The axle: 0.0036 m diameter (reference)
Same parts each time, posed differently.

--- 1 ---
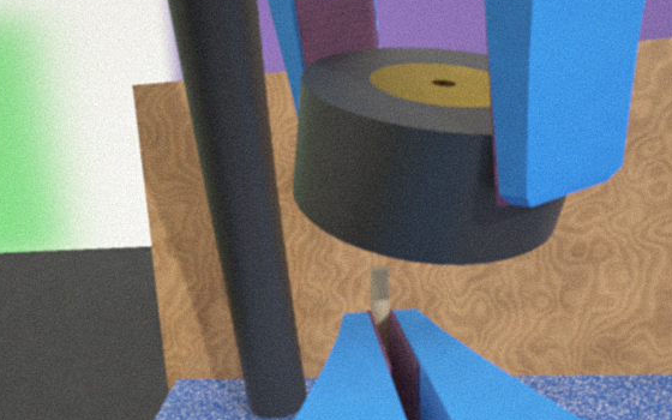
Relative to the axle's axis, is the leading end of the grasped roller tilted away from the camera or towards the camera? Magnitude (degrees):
away, 16°

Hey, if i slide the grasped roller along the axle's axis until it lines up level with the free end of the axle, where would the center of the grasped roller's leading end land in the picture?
(419, 272)

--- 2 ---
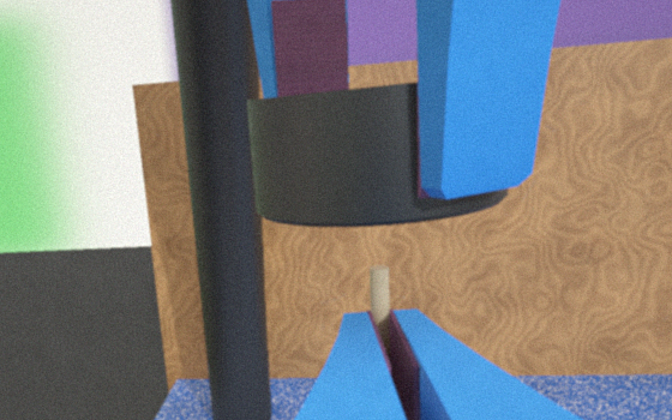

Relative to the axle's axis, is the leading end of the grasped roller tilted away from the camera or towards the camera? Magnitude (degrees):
0°

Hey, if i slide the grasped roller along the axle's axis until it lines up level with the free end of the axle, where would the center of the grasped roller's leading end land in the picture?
(378, 267)

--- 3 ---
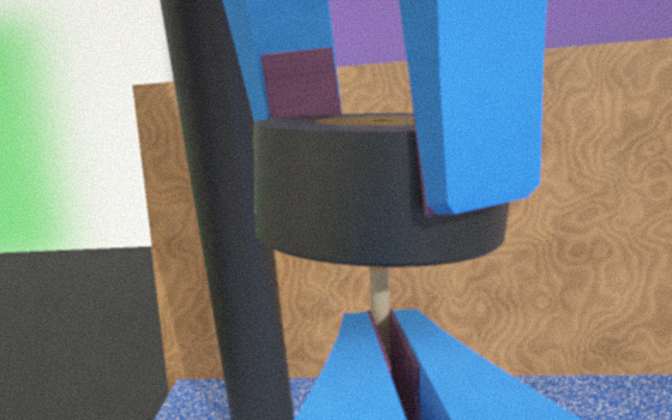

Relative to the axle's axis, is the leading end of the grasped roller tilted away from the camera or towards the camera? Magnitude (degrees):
away, 1°

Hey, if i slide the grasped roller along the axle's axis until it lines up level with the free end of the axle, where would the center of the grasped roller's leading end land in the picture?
(376, 270)

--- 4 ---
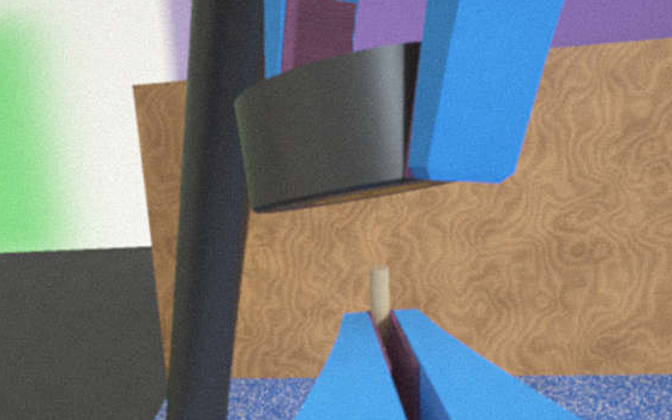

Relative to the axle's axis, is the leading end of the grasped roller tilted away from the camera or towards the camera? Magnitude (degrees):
towards, 11°

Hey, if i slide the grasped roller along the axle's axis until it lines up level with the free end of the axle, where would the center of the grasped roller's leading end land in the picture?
(371, 265)

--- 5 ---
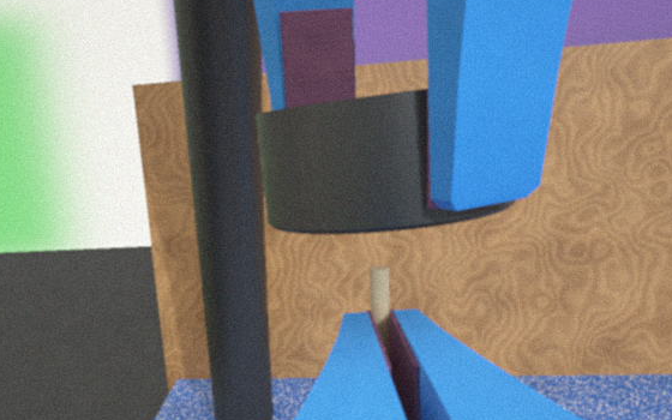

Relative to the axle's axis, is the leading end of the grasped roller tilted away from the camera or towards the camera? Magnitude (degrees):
towards, 2°

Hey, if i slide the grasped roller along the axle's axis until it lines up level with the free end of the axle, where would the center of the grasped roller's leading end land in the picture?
(387, 265)

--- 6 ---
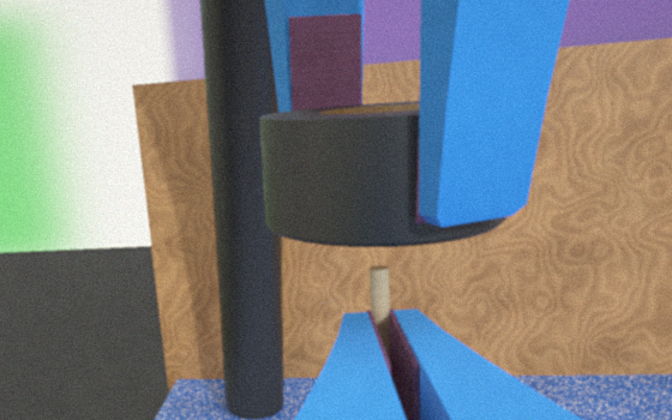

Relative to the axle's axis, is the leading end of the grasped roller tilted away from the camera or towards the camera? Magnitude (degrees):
away, 1°

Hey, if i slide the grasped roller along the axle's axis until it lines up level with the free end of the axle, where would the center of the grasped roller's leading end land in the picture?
(382, 262)

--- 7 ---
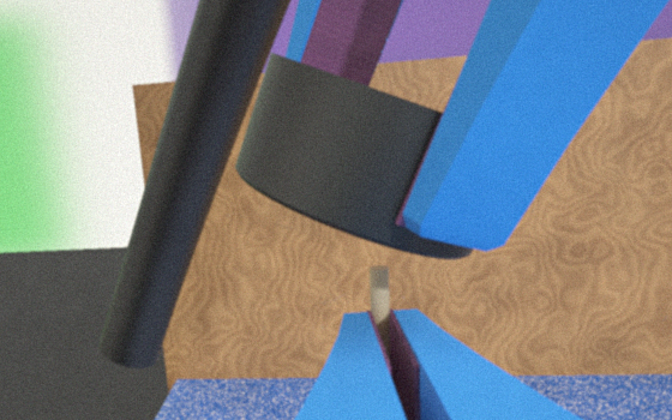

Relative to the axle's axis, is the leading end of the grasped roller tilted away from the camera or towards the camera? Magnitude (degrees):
0°

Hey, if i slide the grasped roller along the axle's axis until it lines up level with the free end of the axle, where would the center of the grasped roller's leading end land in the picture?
(353, 274)

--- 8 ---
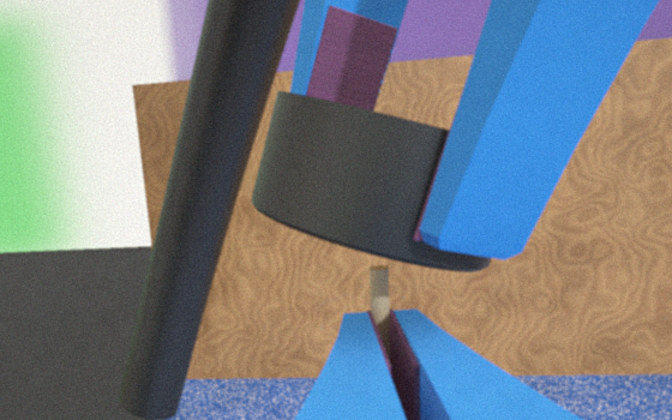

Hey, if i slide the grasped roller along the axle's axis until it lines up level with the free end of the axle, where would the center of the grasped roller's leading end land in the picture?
(367, 270)
